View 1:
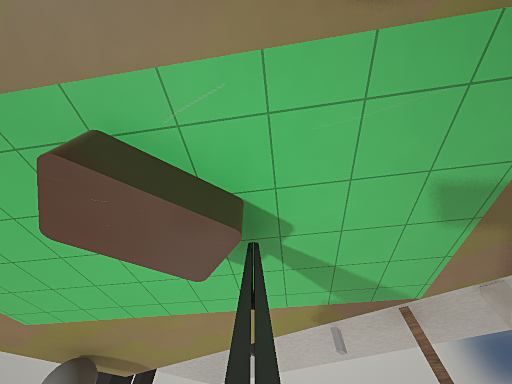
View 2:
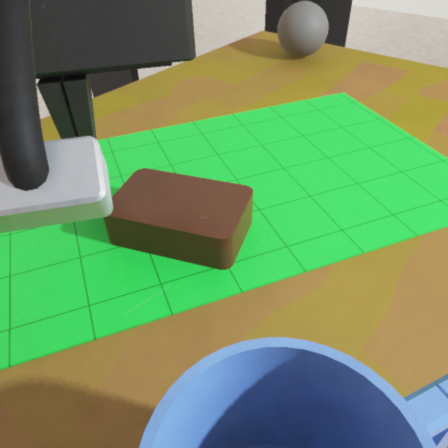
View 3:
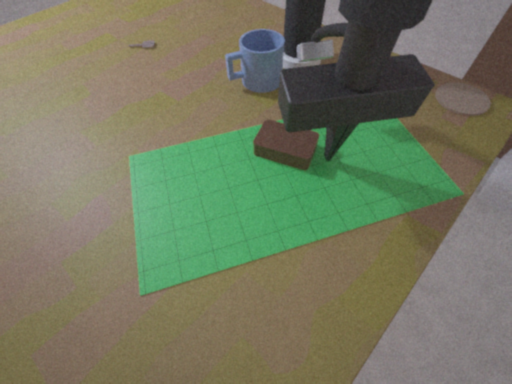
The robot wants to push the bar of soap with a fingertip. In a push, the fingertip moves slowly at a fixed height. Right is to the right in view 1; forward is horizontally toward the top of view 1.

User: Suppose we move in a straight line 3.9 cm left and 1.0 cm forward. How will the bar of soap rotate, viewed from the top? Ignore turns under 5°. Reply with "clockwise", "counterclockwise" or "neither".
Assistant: clockwise
